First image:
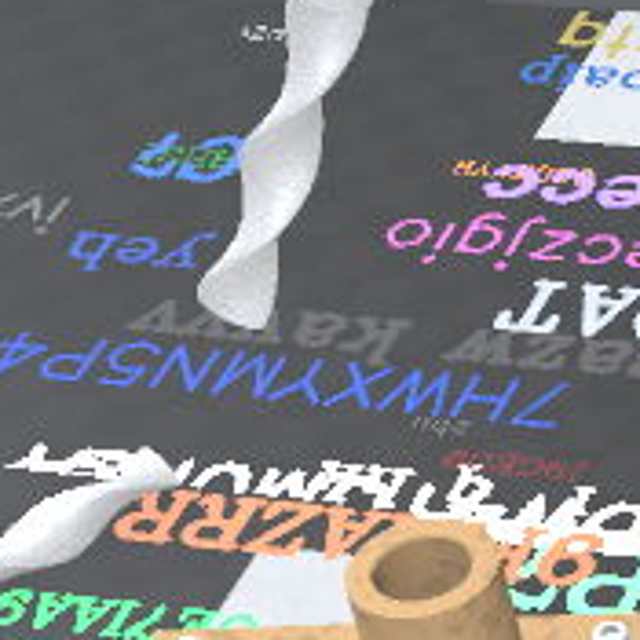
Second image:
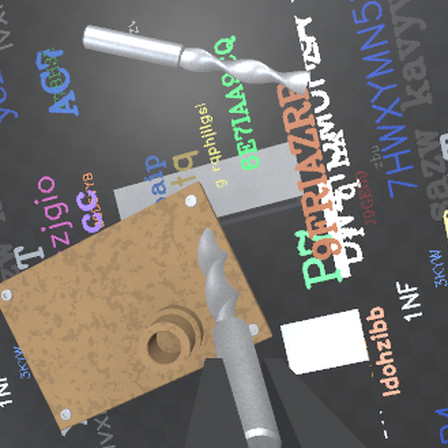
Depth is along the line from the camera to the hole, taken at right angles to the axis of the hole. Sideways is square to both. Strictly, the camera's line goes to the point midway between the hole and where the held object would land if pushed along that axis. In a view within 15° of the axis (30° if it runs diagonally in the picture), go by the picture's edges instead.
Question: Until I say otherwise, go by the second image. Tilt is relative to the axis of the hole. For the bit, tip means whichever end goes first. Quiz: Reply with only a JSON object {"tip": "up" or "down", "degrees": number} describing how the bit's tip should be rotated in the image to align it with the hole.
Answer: {"tip": "down", "degrees": 25.2}
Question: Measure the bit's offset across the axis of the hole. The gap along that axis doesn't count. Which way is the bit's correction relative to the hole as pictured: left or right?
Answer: Left
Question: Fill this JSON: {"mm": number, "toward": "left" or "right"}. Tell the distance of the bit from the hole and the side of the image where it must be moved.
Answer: {"mm": 15.1, "toward": "left"}
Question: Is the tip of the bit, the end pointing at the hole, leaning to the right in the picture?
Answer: No
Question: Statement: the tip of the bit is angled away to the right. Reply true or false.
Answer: false
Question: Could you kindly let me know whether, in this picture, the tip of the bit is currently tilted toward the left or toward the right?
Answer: The tip is tilted toward the left.
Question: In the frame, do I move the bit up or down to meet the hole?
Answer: down
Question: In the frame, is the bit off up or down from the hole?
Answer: up
